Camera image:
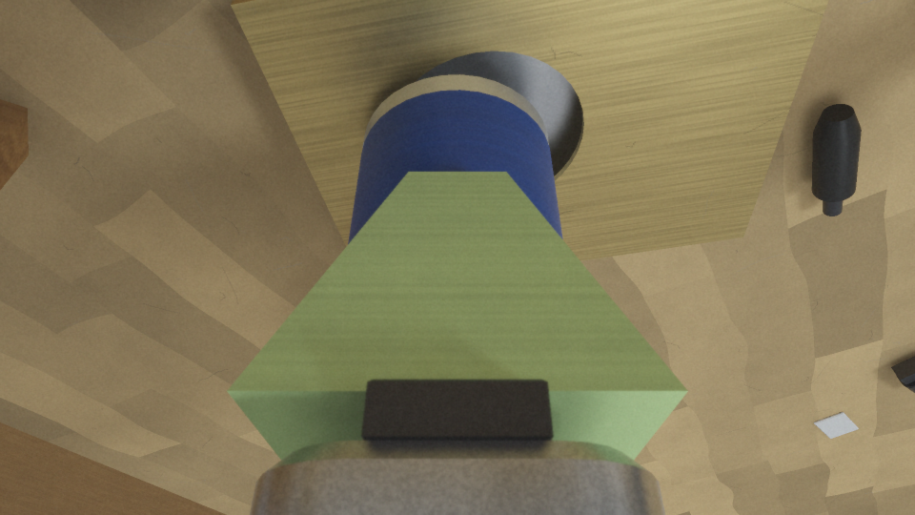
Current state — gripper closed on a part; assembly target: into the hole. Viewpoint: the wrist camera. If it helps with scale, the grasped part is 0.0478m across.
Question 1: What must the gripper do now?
Tilt the part's rear end 4° to the right and 2° toward the viewer, pivoting on its leading end. Shift the part 8.3 mm to the right. Then slide it straight in.
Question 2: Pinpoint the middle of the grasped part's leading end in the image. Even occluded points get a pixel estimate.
[456, 148]
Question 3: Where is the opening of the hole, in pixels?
[486, 140]
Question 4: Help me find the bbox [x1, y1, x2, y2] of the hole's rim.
[390, 51, 583, 208]
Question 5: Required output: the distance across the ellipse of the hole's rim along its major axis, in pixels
196 px
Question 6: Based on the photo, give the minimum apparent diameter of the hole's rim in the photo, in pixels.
155 px
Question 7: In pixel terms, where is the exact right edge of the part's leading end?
[539, 141]
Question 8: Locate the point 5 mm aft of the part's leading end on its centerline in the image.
[456, 161]
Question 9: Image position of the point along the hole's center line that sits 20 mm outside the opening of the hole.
[494, 192]
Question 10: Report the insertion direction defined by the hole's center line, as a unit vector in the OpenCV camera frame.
[-0.06, -0.77, 0.64]
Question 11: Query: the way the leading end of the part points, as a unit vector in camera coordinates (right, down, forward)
[0.00, -0.80, 0.60]
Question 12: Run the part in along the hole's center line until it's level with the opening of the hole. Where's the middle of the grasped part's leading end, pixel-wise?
[455, 140]
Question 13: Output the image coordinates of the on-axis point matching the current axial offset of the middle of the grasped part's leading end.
[487, 147]
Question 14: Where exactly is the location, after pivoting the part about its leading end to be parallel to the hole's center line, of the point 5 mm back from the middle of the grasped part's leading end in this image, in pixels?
[457, 160]
